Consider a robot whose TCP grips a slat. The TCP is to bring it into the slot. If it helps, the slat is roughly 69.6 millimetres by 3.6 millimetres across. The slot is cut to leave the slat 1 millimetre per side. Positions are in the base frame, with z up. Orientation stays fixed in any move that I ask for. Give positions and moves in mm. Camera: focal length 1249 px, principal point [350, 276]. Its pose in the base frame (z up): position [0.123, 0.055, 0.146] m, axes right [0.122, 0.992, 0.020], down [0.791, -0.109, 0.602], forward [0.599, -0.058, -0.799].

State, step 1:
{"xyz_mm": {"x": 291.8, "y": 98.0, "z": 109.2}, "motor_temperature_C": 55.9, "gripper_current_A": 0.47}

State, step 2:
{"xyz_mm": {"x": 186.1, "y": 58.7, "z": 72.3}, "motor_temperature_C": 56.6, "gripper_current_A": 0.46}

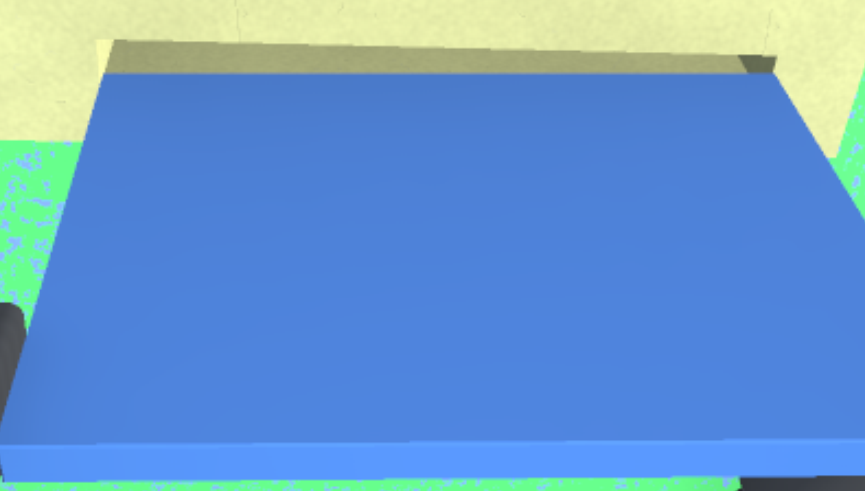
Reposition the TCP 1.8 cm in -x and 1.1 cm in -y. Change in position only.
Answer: {"x": -18.0, "y": -11.0, "z": 0.0}
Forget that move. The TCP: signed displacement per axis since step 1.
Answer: {"x": -105.7, "y": -39.3, "z": -36.9}
